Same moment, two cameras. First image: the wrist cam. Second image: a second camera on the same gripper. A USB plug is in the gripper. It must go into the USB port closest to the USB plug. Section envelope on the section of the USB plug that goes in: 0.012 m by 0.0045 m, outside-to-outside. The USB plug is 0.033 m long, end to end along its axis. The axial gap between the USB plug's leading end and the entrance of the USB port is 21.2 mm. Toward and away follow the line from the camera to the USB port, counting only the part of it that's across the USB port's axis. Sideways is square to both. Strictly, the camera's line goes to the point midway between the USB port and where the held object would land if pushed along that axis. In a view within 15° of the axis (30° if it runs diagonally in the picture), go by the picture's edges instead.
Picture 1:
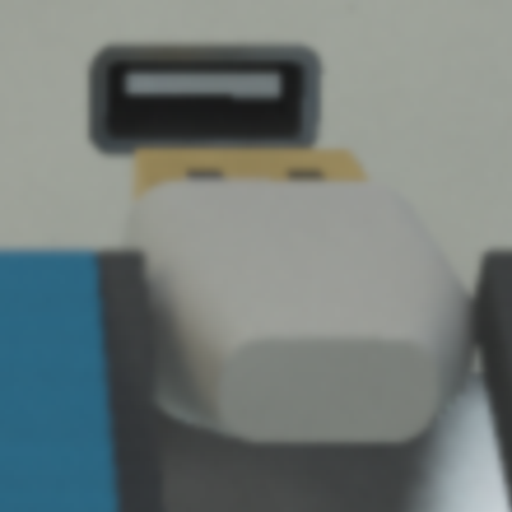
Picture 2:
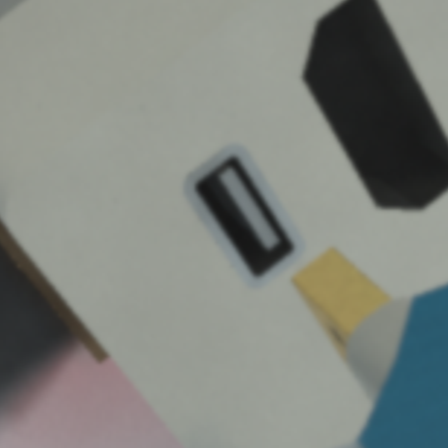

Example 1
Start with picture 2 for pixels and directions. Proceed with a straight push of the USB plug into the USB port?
Yes. It's lined up and straight, so guide it straight in.
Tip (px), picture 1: (241, 188)
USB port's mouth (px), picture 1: (204, 100)
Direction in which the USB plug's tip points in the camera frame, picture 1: [0.01, -0.31, 0.95]
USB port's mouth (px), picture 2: (245, 218)
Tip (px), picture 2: (342, 311)
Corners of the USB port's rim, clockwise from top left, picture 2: (191, 185), (234, 152), (296, 249), (256, 280)
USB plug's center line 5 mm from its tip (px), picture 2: (368, 336)
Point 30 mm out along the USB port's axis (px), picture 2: (390, 355)
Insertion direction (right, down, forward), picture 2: [-0.42, -0.49, 0.76]
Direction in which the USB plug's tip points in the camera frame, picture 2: [-0.42, -0.49, 0.76]
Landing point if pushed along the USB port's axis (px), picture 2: (244, 218)
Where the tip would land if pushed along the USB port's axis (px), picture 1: (204, 102)
